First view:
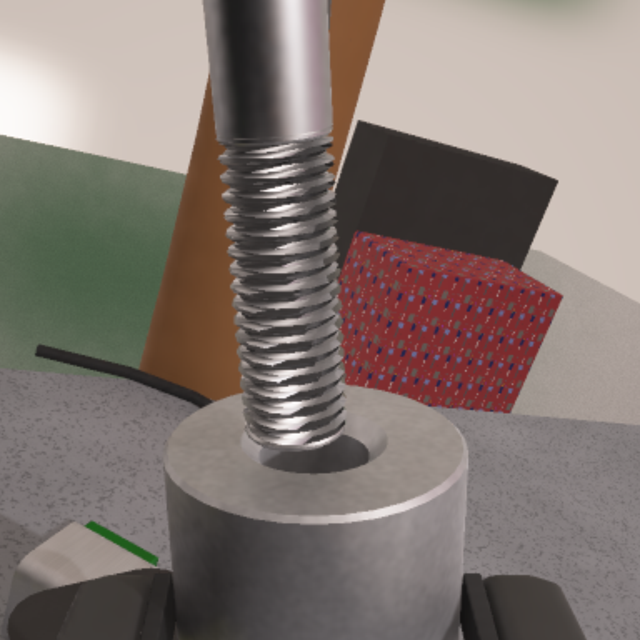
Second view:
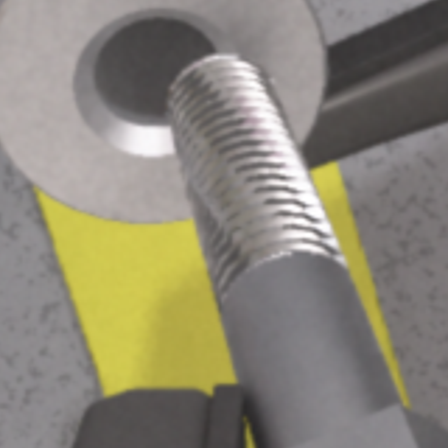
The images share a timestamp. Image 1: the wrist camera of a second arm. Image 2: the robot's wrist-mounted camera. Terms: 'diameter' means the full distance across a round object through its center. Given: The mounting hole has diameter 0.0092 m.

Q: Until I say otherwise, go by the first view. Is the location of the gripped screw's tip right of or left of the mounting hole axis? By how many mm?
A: left, 1.4 mm
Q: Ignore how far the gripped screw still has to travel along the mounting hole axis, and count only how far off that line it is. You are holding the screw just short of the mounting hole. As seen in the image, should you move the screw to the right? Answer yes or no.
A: Yes
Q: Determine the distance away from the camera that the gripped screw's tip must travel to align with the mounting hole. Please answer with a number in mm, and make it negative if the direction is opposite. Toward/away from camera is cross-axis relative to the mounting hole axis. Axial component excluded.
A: +3.9
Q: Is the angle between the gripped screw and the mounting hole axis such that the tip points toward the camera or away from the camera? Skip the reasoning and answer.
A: away
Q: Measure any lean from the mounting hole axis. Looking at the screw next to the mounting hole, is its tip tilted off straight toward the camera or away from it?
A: Its tip is tilted off away from the camera.
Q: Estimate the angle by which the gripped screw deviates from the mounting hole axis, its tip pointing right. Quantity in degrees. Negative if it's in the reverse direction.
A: +2
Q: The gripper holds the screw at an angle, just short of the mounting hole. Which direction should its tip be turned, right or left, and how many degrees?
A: Left, 2 degrees
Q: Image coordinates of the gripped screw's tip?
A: (296, 427)
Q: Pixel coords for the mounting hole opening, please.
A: (313, 438)
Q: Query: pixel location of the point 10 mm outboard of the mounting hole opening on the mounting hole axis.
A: (311, 323)
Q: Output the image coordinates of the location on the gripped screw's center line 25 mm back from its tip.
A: (271, 89)
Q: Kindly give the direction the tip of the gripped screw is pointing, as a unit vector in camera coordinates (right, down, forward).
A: [0.08, 0.92, 0.38]
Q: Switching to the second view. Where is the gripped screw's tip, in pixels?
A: (220, 100)
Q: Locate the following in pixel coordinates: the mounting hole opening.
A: (158, 83)
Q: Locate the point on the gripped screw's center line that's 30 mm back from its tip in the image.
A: (321, 404)
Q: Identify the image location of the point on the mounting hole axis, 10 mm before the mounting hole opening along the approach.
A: (167, 159)
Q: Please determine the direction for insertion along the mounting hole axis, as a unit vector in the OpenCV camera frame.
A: [-0.17, -0.43, 0.89]
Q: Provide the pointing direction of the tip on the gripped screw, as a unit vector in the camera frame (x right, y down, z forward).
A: [-0.24, -0.44, 0.87]
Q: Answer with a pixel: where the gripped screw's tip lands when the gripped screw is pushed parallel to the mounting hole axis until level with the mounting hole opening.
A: (216, 80)
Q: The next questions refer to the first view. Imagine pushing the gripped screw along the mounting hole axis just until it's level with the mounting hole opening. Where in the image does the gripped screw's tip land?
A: (296, 460)
